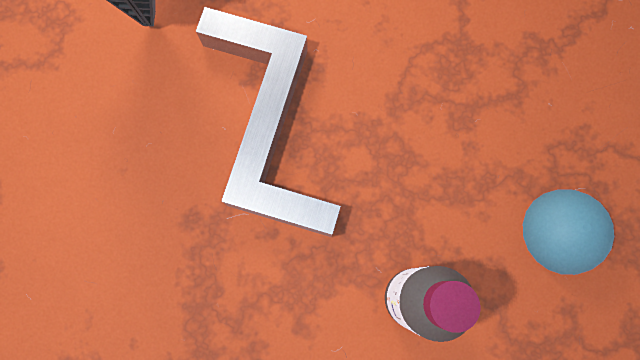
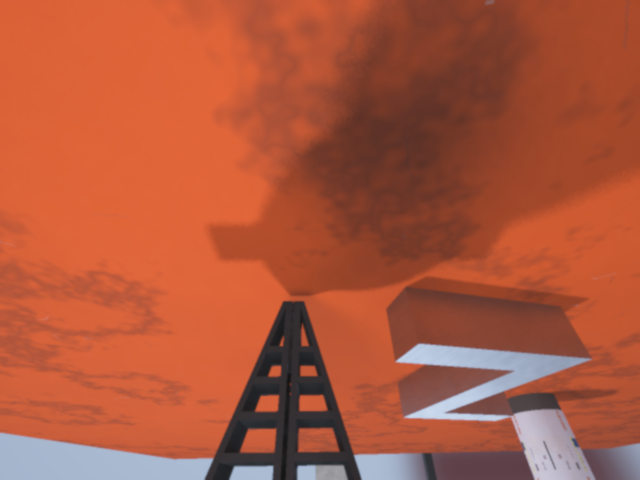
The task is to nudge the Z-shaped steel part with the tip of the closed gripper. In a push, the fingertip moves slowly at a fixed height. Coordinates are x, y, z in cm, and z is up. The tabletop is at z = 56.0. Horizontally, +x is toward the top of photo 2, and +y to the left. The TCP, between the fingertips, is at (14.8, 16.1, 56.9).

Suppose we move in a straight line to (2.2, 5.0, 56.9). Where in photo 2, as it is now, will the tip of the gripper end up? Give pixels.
(446, 382)

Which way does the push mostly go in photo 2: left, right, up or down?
right

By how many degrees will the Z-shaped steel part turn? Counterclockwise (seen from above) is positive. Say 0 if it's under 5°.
15

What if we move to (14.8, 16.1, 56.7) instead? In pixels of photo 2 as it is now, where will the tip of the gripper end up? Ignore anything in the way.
(294, 304)
